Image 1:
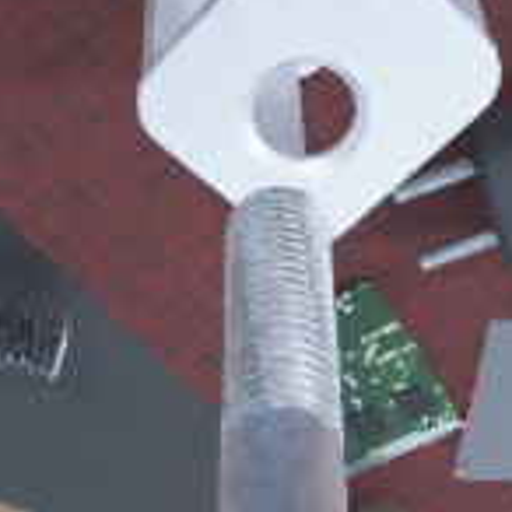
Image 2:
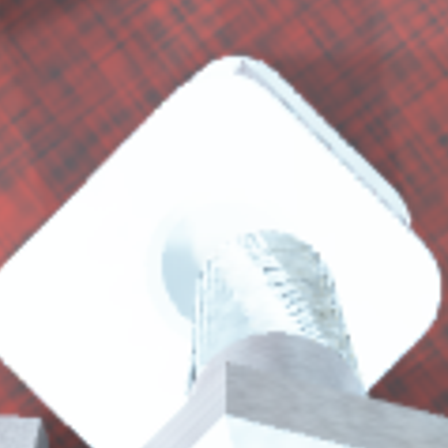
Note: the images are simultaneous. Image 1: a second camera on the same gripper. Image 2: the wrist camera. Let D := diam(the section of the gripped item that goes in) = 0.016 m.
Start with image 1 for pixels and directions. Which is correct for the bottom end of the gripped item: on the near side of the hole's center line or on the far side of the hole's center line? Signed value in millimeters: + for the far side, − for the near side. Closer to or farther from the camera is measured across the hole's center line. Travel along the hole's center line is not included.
+1.0
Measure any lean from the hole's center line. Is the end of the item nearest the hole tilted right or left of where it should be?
right
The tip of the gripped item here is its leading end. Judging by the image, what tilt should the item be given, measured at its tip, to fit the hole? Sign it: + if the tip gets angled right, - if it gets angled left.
-2°
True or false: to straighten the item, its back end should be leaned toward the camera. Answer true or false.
false
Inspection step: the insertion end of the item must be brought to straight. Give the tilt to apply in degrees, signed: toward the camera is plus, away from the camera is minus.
2°
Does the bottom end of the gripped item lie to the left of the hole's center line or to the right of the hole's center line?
Left
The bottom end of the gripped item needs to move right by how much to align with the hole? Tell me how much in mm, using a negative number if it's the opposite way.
+5.7
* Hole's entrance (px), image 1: [305, 119]
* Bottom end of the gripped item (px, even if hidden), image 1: [278, 229]
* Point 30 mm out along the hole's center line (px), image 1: [315, 223]
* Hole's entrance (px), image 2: [227, 269]
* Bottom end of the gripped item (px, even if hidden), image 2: [267, 296]
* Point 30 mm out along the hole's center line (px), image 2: [216, 310]
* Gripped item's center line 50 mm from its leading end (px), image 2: [276, 418]
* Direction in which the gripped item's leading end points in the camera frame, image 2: [0.01, -0.13, 0.99]
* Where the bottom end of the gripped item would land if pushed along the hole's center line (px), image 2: [270, 258]
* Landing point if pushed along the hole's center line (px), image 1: [271, 128]
